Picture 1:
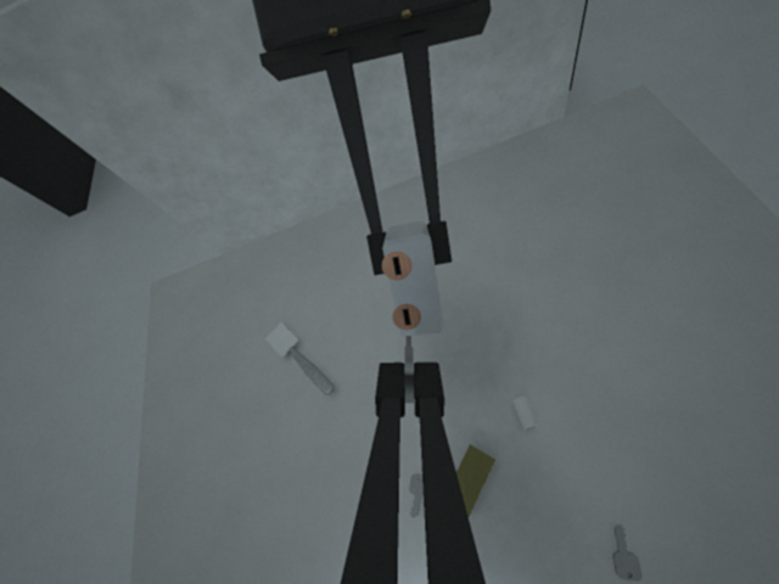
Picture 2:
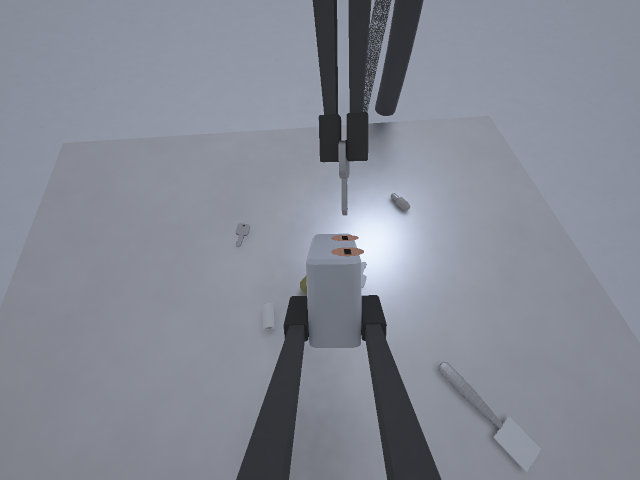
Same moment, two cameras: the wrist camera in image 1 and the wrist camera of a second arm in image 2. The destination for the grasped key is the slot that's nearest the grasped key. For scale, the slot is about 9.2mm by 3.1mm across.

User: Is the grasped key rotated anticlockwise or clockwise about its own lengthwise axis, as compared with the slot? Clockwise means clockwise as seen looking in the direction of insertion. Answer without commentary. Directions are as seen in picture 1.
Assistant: Clockwise

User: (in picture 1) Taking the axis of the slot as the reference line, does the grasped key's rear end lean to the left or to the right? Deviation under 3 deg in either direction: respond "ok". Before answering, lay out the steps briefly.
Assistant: Tip at (408, 340)
30 mm back along its center line: (409, 375)
If it were straight, that would be at (409, 375)
The difference has a component of 0.0 px to the left
At about 2.46 px/mm, that's 0.0 / 2.46 = 0.0 mm
Its rear end leans asin(0.0 / 30) = 0° that way
Answer: ok

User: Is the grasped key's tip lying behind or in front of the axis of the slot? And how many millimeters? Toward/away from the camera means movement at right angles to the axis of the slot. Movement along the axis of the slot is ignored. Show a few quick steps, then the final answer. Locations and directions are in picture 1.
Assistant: Picture 1: tip at (408, 340), slot at (406, 317)
Picture 2: tip at (344, 215), slot at (344, 237)
Let g be the gap along the axis, d the offset away from picture 1's camera, and s the offset to the right in picture 1
s ≈ 0.8 mm
In picture 1 it looks 11.5 mm out along the axis: 0.41 g + 0.91 d - 0.01 s = 11.5
In picture 2 it looks 12.5 mm out along the axis: 0.97 g + 0.22 d + 0.03 s = 12.5
Solving: g = 11.1 mm, d = 7.6 mm
Answer: Behind, 7.6 mm
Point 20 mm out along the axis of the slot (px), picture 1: (406, 335)
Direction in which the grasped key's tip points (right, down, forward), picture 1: [0.04, -0.34, 0.94]
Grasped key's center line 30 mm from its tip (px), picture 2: (344, 158)
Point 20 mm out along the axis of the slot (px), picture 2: (344, 200)
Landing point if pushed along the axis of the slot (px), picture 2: (345, 234)
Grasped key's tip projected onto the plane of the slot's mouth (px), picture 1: (408, 330)
